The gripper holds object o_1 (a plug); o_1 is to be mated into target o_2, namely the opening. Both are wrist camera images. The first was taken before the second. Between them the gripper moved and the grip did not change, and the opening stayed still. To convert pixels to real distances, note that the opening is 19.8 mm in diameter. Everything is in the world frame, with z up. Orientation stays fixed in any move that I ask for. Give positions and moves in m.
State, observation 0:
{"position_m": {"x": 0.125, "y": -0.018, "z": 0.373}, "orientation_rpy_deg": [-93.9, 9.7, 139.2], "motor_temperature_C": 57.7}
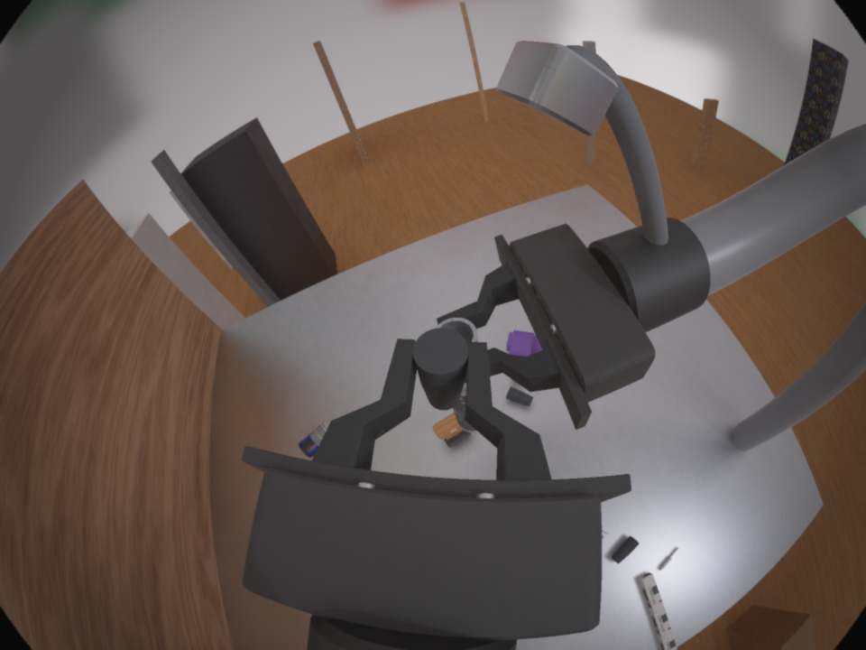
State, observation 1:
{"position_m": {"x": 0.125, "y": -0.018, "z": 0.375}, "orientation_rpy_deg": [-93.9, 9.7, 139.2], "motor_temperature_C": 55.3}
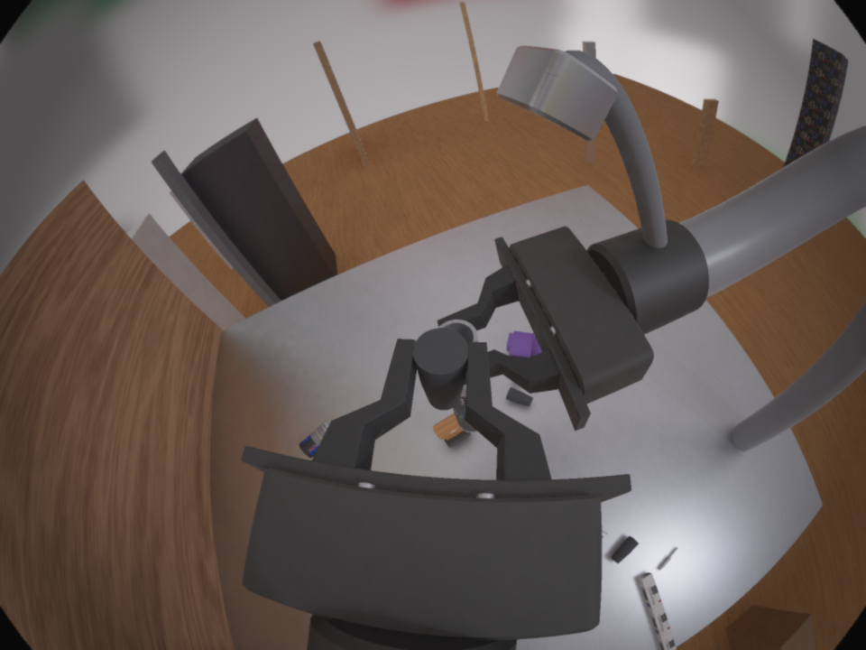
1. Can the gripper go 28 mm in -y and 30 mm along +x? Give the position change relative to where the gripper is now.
{"x": 0.030, "y": -0.028, "z": 0.000}
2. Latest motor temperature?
55.3 C
